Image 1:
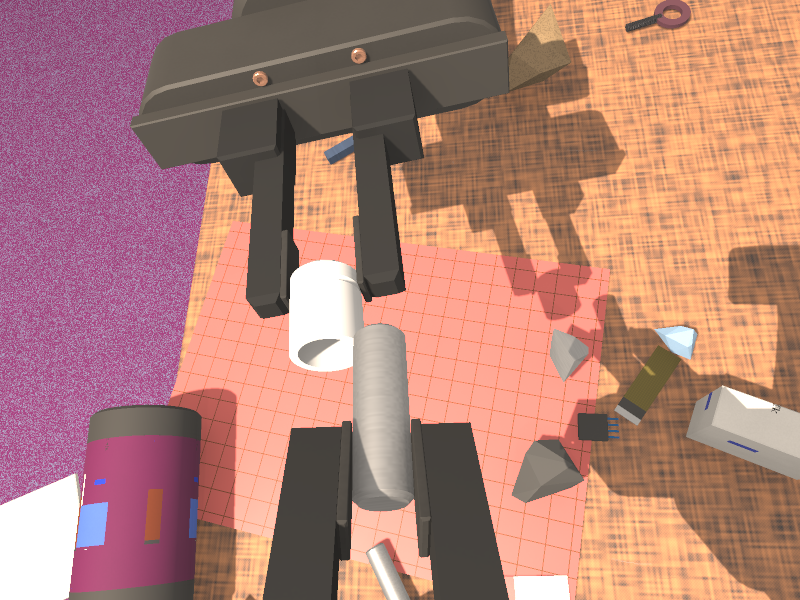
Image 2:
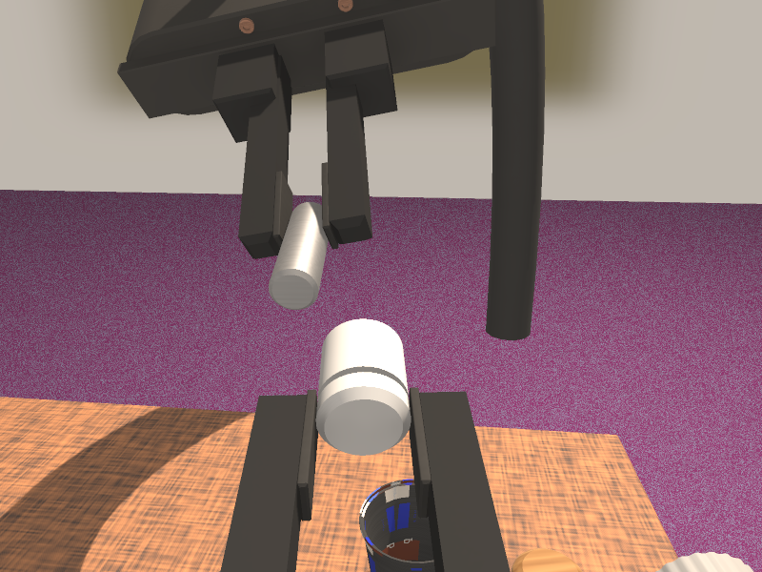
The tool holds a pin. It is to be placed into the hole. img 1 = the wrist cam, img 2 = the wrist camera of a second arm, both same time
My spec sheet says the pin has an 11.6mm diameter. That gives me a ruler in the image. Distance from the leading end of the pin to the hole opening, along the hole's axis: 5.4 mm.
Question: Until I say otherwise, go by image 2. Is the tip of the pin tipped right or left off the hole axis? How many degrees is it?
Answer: Left, 2°
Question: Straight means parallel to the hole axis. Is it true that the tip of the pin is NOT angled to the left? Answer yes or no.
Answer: no
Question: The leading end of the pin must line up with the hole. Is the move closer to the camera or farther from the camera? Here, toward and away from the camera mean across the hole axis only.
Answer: Farther
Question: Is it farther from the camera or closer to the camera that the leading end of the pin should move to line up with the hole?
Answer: Farther
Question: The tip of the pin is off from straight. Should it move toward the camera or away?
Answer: toward
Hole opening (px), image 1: (327, 353)
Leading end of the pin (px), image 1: (379, 334)
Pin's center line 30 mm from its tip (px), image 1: (382, 467)
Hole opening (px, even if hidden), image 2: (362, 352)
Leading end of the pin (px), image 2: (292, 292)
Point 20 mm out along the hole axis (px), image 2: (362, 304)
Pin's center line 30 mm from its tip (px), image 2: (308, 230)
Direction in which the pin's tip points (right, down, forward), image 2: [-0.01, 0.56, -0.83]
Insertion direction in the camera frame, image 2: [0.04, 0.53, -0.85]
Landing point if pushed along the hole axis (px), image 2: (290, 305)
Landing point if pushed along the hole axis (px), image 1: (377, 314)
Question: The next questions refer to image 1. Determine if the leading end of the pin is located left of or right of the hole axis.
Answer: Right
